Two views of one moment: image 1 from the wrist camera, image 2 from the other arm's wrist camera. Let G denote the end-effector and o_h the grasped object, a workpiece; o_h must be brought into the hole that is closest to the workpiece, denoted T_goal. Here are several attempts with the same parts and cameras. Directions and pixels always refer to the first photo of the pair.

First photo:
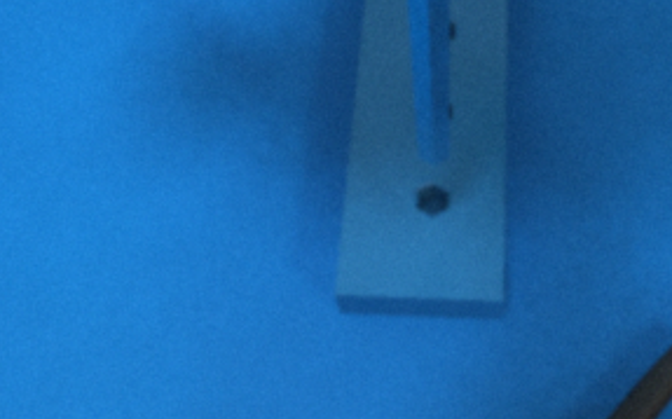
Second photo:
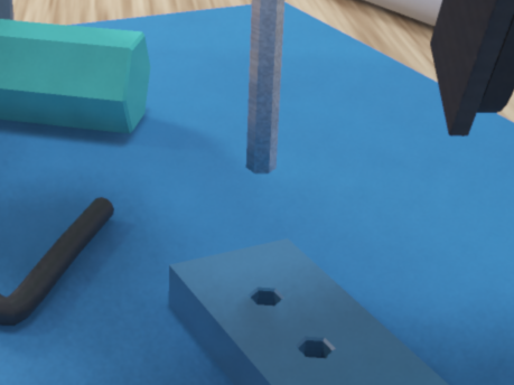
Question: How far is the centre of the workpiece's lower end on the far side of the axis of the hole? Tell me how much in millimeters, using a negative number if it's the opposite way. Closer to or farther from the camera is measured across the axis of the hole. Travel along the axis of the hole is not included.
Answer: -4
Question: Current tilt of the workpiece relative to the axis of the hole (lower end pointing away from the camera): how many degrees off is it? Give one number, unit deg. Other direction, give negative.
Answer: 3
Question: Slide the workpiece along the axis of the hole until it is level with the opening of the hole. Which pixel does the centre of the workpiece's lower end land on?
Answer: x=436, y=219

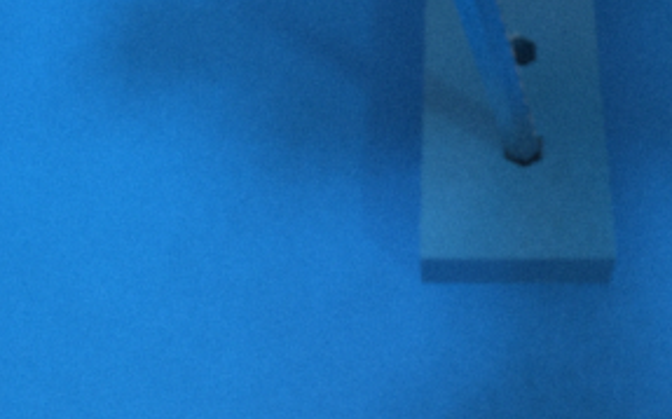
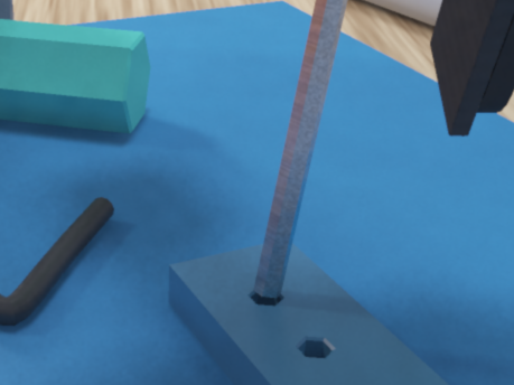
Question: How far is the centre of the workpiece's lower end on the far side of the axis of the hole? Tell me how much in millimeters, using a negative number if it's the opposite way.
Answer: 0
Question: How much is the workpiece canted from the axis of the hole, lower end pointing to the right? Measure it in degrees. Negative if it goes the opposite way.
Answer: 10
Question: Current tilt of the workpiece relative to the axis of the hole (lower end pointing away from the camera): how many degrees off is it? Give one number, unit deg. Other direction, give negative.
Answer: 5
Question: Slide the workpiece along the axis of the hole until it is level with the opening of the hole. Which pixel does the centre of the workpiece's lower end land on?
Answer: x=522, y=147
